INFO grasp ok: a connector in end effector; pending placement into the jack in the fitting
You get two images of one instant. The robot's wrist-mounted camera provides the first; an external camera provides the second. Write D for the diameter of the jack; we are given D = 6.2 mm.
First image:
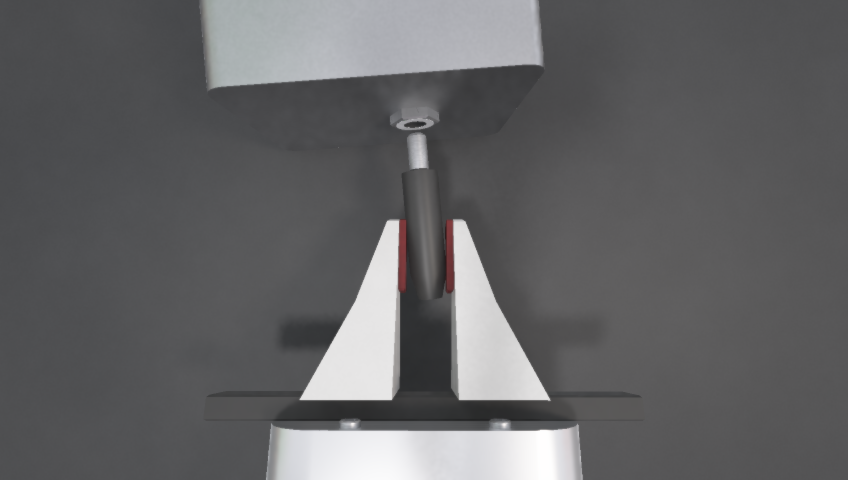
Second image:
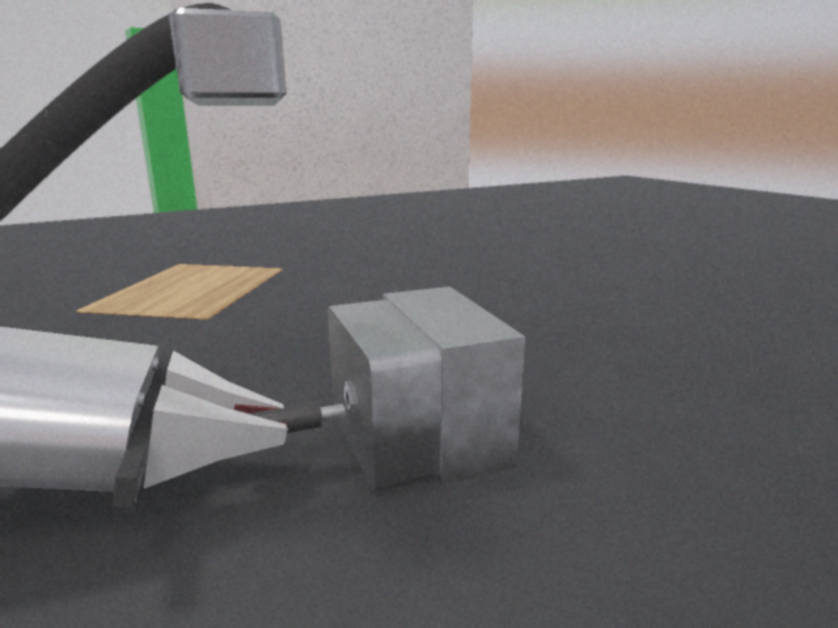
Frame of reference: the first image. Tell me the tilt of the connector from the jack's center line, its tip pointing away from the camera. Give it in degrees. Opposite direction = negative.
0

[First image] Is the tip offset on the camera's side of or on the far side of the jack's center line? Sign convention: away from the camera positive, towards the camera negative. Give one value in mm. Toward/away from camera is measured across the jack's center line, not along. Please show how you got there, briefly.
The first image: tip at (416,134), jack at (415,124)
The second image: tip at (345,410), jack at (347,397)
Let g be the gap along the axis, d the offset away from the first image's camera, and s the offset to the right in the first image
s ≈ 0.1 mm
In the first image it looks 2.7 mm out along the axis: 0.96 g + 0.28 d = 2.7
In the second image it looks 5.0 mm across the axis (down is positive): 0.9 d + 0.44 s = 5.0
Solving: g = 1.2 mm, d = 5.5 mm
Final answer: 5.5
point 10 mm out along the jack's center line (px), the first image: (418,161)
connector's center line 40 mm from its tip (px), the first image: (428,274)
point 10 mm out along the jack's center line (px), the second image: (323,401)
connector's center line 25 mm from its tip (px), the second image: (284,420)
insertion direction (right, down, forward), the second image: [0.93, -0.13, 0.35]
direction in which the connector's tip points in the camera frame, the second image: [0.93, -0.13, 0.35]
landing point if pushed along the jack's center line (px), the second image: (348,409)
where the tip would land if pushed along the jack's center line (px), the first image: (415,130)

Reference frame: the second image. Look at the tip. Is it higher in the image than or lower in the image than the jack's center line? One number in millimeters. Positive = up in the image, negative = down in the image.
-5.0

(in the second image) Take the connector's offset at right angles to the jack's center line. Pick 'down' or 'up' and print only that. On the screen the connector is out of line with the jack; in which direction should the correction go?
up

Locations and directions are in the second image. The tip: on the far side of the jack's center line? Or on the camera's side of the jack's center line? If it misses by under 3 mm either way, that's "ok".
ok

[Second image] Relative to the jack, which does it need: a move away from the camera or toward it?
toward
